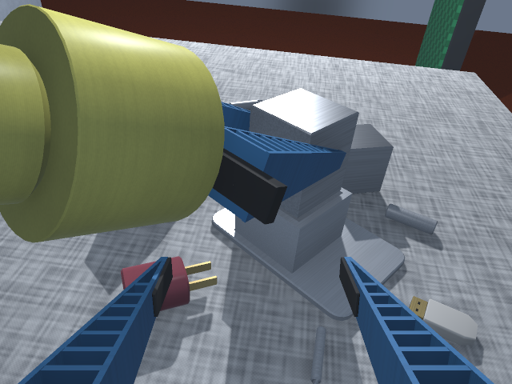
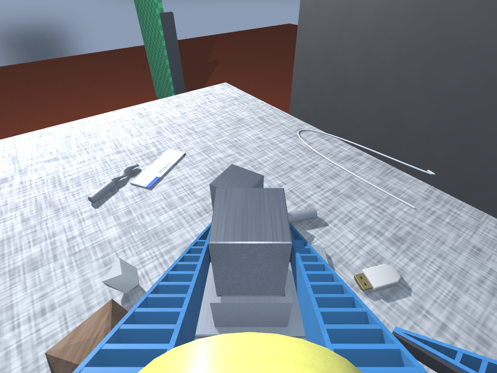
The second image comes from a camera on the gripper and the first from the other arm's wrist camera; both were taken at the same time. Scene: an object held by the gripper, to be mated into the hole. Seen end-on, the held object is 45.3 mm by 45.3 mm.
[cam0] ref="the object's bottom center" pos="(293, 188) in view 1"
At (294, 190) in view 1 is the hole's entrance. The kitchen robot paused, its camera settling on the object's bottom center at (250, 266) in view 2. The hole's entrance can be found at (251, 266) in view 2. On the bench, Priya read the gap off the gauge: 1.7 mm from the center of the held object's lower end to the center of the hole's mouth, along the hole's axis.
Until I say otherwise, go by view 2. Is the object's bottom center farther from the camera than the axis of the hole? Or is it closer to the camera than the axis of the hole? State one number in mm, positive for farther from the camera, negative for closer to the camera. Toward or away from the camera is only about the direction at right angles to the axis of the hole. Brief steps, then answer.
View 2: bottom at (250, 266), hole at (251, 266)
View 1: bottom at (293, 188), hole at (294, 190)
Let g be the gap along the axis, d the offset away from view 2's camera, and s the offset to the right in view 2
s ≈ -0.7 mm
In view 2 it looks 0.0 mm out along the axis: 0.54 g + 0.84 d = 0.0
In view 1 it looks 1.1 mm out along the axis: 0.82 g + 0.47 d - 0.34 s = 1.1
Solving: g = 1.7 mm, d = -1.1 mm
=> -1.1

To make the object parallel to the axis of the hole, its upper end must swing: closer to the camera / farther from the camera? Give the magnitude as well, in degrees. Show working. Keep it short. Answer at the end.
If it were straight, the object would be seen about 32° from end-on
It's seen about 32° from end-on
Its upper end leans 32 - 32 = 0°
=> 0°
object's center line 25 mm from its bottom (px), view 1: (298, 156)
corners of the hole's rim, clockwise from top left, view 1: (245, 187), (291, 163), (343, 192), (299, 222)
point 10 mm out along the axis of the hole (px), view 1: (296, 177)
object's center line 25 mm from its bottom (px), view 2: (250, 245)
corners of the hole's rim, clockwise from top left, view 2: (222, 240), (279, 240), (285, 296), (216, 296)
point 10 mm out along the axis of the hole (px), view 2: (251, 258)
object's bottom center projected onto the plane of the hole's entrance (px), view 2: (250, 267)
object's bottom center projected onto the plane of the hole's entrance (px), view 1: (293, 190)

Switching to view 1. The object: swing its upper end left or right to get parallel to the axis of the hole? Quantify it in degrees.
0°
